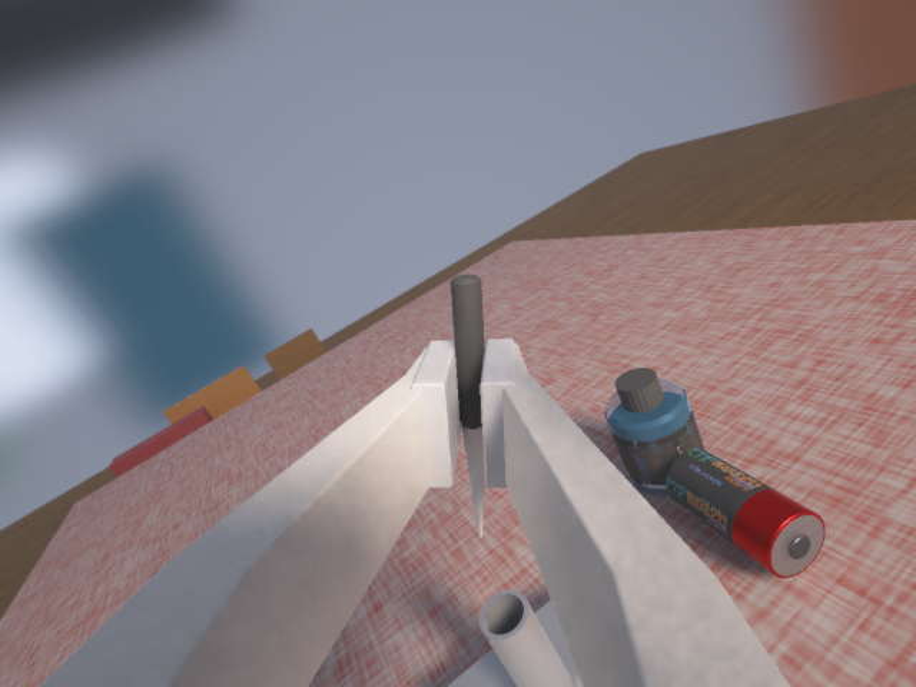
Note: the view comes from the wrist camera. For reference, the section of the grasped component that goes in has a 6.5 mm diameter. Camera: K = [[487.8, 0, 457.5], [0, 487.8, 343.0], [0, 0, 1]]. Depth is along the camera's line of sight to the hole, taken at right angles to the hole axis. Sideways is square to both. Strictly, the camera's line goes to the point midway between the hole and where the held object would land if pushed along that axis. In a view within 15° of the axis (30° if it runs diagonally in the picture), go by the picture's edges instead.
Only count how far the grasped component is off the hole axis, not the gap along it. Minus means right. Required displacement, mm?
6 mm
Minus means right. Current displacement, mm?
-6 mm
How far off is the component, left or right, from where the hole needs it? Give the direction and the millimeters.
6 mm right
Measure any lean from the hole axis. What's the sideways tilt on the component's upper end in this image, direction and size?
Right, 21°
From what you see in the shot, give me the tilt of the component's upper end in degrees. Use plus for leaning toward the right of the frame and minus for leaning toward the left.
21°
